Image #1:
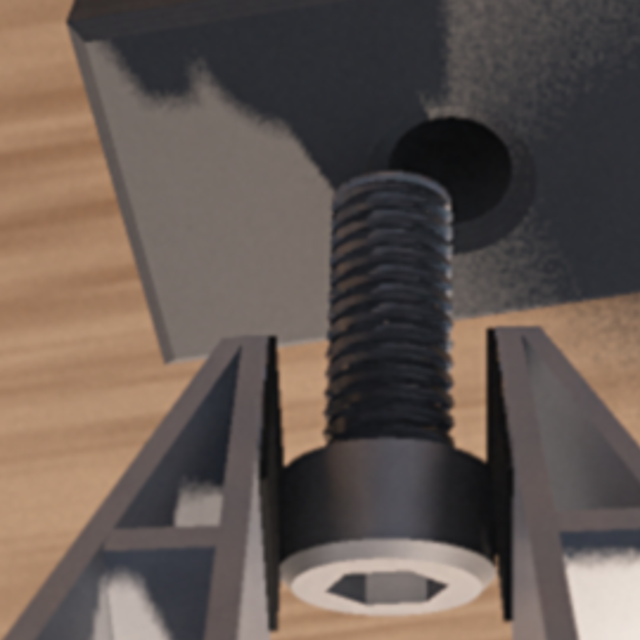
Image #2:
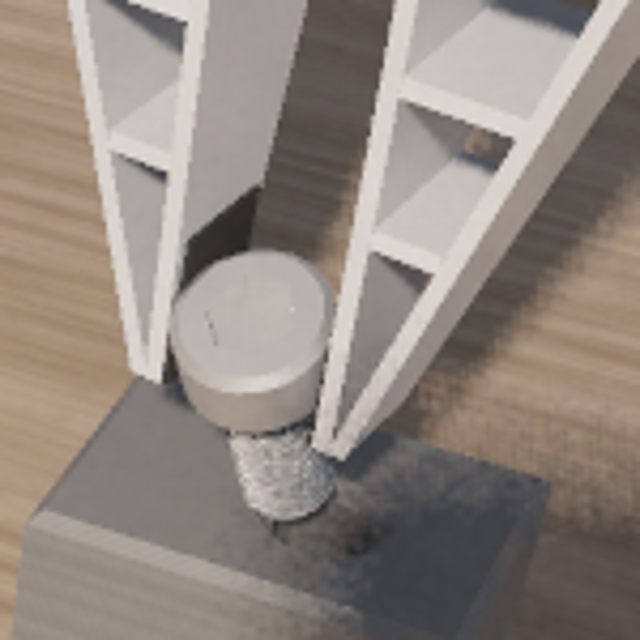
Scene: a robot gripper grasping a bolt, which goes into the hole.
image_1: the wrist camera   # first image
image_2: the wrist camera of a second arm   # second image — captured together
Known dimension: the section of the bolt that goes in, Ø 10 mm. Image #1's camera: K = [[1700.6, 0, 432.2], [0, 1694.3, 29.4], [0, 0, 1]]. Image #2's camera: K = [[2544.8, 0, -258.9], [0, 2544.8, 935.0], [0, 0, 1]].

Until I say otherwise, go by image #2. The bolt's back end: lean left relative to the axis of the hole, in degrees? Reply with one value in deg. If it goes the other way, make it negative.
+12
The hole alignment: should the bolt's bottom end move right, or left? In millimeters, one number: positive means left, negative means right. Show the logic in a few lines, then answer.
Tip at (288, 480), hole at (326, 516)
Gap along the axis ≈ 2.4 mm
Pushed straight in, it lands at (285, 499)
Its miss has a component of 44.4 px left
Scale that way ≈ 9.7 px/mm
Offset = 44.4 / 9.7 = 4.6 mm
Final answer: -4.6
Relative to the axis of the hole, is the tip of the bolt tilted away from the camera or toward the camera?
Away
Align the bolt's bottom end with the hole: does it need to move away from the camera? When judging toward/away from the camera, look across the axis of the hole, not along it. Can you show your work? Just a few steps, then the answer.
Image #2: tip at (288, 480), hole at (326, 516)
Image #1: tip at (391, 198), hole at (450, 182)
Let g be the gap along the axis, d the offset away from image #2's camera, and s the offset to the right in image #2
s ≈ -4.6 mm
In image #2 it looks 3.0 mm out along the axis: 0.82 g + 0.58 d + 0.01 s = 3.0
In image #1 it looks 1.0 mm out along the axis: 0.51 g - 0.82 d - 0.27 s = 1.0
Solving: g = 2.4 mm, d = 1.8 mm
Final answer: No
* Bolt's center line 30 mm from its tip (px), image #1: (387, 567)
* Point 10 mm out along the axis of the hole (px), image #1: (455, 248)
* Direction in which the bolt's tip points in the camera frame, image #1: [0.00, -0.82, 0.57]
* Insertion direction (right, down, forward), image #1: [-0.03, -0.43, 0.90]
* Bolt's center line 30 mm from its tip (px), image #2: (253, 323)
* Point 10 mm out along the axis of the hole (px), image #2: (344, 436)
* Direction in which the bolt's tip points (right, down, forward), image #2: [0.30, 0.33, 0.89]
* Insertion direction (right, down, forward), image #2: [-0.01, 0.70, 0.72]
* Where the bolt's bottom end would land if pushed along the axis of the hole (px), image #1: (391, 183)
